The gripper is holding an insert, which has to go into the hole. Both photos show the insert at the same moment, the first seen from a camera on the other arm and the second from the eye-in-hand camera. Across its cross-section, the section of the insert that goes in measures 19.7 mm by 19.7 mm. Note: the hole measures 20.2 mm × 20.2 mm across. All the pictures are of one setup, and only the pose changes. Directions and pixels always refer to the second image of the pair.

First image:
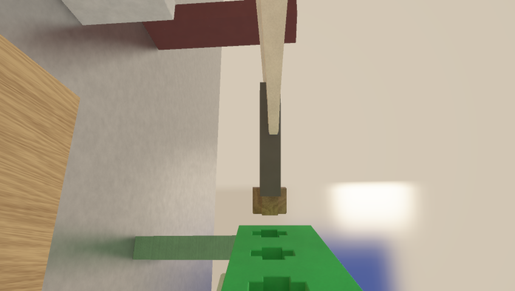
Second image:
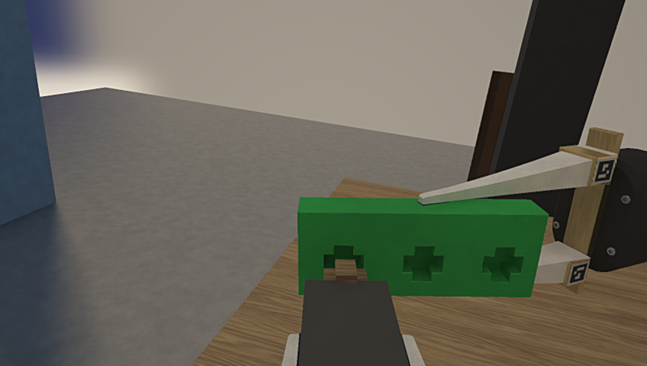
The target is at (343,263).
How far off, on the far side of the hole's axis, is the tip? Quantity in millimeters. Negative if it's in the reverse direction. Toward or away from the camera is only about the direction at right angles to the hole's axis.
0
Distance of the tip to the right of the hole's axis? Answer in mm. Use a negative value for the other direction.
0
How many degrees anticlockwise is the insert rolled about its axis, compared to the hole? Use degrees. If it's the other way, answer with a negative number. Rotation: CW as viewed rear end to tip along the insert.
0
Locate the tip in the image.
(344,276)
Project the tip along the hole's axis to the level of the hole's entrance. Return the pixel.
(343,263)
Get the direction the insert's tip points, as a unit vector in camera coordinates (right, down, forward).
[0.00, -0.34, 0.94]
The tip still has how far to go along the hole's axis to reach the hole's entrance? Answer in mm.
12 mm

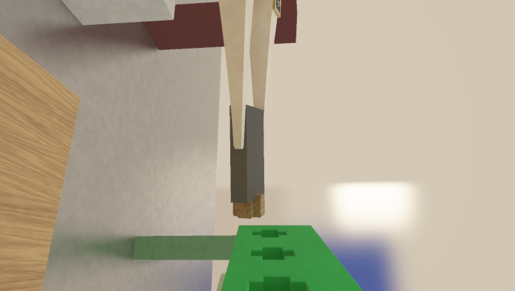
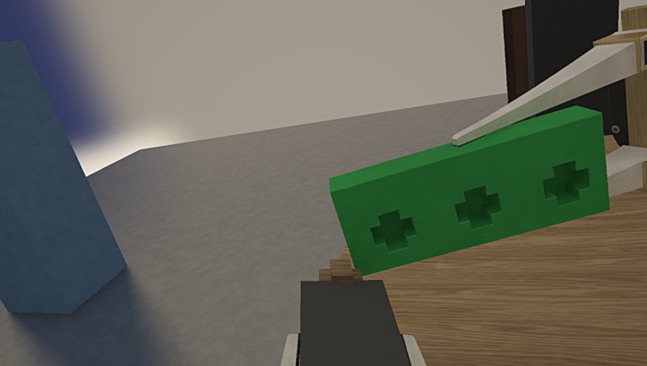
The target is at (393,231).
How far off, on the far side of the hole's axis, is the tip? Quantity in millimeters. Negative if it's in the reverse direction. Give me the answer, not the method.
16
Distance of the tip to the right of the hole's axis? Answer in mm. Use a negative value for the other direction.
-29
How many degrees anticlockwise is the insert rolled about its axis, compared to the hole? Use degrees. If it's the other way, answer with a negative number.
-18
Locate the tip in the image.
(339,276)
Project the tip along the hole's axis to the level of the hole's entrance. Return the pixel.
(338,271)
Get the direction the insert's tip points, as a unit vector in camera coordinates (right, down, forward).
[-0.05, -0.34, 0.94]
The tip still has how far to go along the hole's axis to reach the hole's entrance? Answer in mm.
5 mm

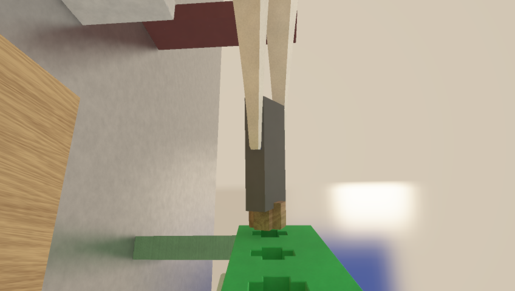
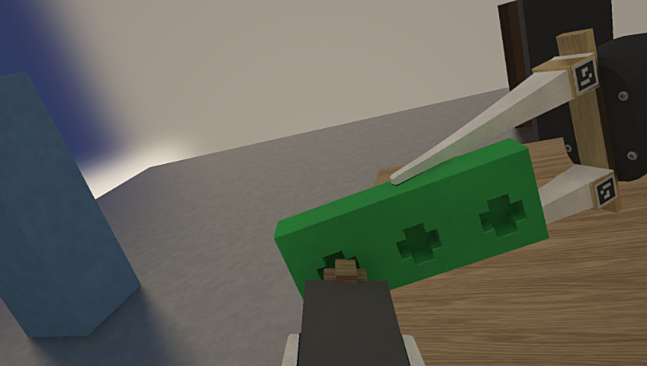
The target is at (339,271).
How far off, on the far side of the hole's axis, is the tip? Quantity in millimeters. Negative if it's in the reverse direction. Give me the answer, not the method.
1
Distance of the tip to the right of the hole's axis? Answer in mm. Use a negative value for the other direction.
2
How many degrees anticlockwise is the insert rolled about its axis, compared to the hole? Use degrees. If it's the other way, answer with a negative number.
-22
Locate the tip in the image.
(344,276)
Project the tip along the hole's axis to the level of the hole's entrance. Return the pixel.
(344,272)
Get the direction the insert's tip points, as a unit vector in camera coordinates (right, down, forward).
[0.00, -0.34, 0.94]
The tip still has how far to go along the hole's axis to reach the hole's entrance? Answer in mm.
4 mm

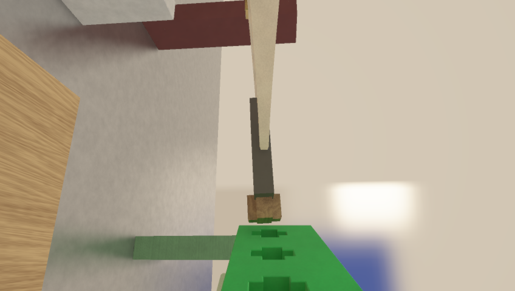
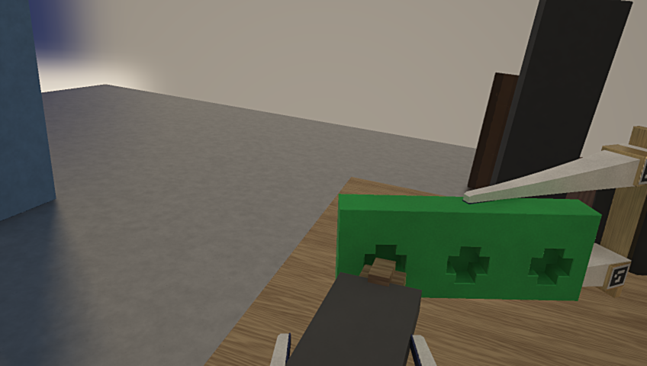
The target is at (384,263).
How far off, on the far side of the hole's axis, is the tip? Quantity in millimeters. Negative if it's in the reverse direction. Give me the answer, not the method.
2
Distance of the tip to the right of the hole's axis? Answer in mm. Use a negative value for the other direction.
-1
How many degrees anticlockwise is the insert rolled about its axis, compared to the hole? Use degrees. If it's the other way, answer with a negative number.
1
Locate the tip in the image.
(385,276)
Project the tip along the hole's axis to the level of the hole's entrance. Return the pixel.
(382,268)
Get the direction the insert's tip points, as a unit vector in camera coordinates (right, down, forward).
[0.35, -0.35, 0.86]
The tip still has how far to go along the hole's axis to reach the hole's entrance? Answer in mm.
7 mm

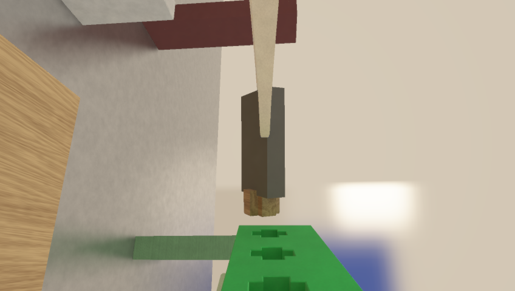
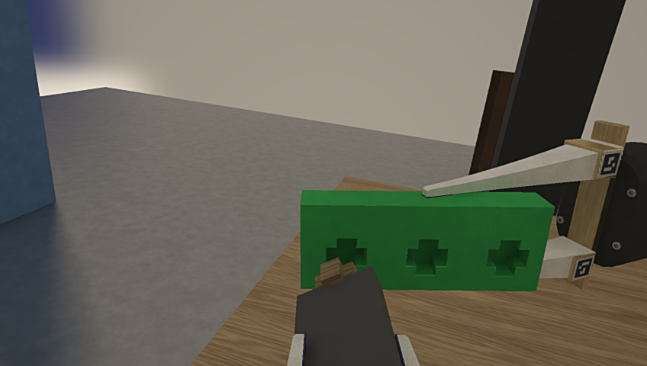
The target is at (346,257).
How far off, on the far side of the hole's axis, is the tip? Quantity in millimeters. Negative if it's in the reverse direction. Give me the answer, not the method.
4
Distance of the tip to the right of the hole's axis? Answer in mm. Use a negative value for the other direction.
-5
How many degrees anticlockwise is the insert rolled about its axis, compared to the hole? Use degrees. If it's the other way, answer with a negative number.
25
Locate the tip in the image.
(337,276)
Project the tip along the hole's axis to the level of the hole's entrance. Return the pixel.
(336,264)
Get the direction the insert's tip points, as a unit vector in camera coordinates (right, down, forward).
[-0.02, -0.34, 0.94]
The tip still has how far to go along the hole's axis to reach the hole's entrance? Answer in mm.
11 mm
